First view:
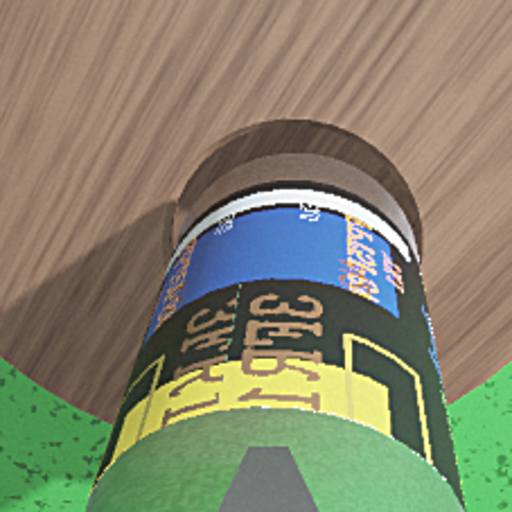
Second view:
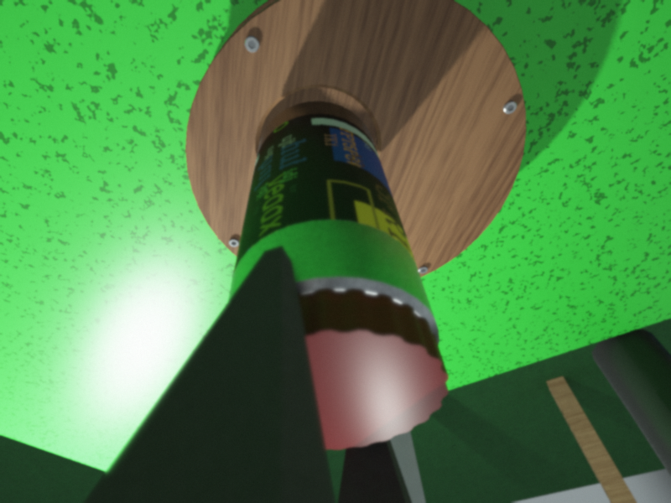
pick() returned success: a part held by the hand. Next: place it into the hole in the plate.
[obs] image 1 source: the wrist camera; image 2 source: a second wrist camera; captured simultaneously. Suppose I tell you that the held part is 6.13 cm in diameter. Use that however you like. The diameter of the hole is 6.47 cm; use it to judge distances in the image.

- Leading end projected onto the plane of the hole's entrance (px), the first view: (296, 256)
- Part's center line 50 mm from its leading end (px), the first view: (287, 386)
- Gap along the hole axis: 0.0095 m
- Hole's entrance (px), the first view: (291, 256)
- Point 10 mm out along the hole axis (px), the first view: (289, 273)
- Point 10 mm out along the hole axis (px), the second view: (319, 159)
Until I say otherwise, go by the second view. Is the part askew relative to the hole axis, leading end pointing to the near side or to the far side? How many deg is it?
0°
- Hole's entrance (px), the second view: (318, 150)
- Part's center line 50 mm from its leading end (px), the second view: (320, 212)
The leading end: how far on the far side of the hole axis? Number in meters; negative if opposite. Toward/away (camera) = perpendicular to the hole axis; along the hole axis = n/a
0.0003
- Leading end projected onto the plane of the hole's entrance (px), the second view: (316, 151)
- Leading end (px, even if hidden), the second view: (316, 159)
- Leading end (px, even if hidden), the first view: (295, 273)
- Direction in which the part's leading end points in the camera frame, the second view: [-0.06, -0.65, 0.76]
